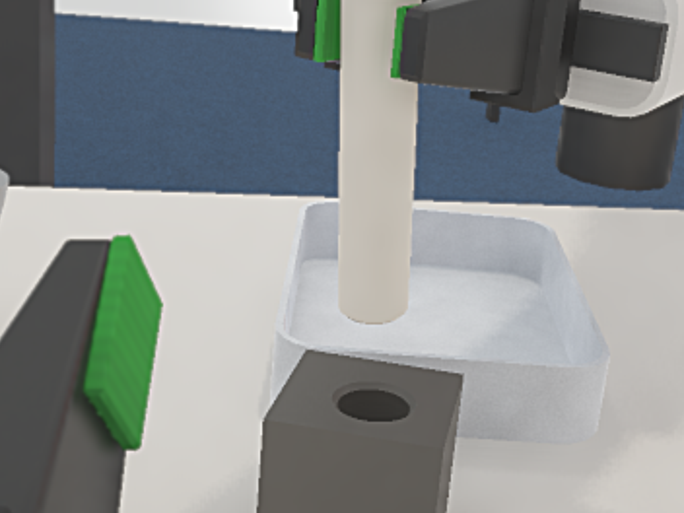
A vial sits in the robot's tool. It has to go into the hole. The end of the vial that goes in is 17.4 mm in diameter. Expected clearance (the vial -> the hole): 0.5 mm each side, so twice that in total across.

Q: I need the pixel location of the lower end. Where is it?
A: x=373, y=308
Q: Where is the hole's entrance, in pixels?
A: x=374, y=401
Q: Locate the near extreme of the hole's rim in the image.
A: x=372, y=418
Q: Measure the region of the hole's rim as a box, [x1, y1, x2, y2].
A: [337, 384, 410, 419]
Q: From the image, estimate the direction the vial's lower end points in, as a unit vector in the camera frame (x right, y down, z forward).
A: [-0.06, 0.90, 0.43]
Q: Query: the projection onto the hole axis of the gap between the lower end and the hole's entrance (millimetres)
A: 23.4 mm
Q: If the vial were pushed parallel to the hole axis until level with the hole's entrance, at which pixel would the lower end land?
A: x=364, y=393
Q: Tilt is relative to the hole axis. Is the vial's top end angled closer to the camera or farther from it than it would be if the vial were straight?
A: It's angled closer to the camera.
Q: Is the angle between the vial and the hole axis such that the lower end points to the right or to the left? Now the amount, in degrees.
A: right, 3 deg
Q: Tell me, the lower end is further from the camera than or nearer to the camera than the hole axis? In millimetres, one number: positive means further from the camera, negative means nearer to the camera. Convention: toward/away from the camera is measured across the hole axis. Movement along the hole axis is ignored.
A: 3.8
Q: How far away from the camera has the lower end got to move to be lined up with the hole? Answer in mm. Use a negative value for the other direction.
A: -3.8
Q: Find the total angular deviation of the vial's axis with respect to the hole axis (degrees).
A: 9 deg
